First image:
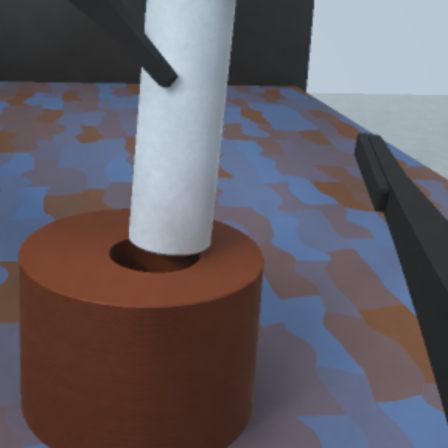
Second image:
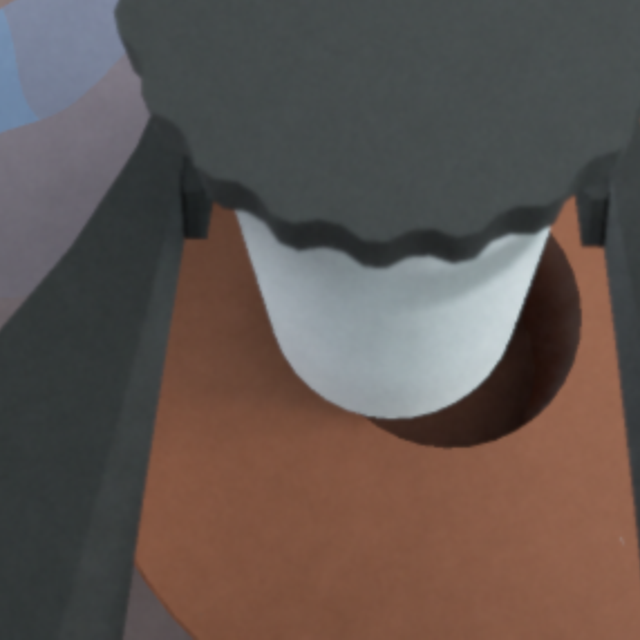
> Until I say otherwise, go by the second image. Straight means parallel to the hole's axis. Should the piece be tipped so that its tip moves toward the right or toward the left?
Its tip should move toward the left.
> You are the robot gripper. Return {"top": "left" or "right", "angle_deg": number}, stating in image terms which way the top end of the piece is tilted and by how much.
{"top": "left", "angle_deg": 2.6}
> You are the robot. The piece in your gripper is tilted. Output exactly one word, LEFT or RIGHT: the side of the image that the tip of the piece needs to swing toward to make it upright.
LEFT
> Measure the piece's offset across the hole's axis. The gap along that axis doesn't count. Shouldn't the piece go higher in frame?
No
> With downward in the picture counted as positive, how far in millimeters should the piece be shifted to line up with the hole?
+1 mm
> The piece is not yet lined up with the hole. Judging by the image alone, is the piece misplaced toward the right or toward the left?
Toward the left
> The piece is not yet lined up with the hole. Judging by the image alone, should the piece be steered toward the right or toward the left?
Toward the right
